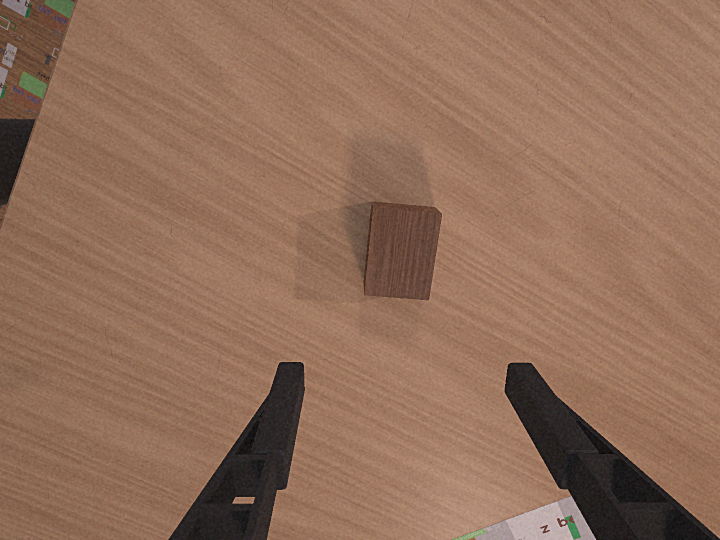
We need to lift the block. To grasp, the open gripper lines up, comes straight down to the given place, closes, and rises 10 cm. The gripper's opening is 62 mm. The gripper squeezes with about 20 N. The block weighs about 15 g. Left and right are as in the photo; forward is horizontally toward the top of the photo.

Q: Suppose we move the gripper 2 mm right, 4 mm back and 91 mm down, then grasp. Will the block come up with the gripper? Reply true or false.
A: true

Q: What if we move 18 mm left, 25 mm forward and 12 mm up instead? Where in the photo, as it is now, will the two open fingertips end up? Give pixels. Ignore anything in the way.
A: [225, 320] and [461, 321]

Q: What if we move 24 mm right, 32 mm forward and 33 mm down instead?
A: [379, 247] and [551, 248]
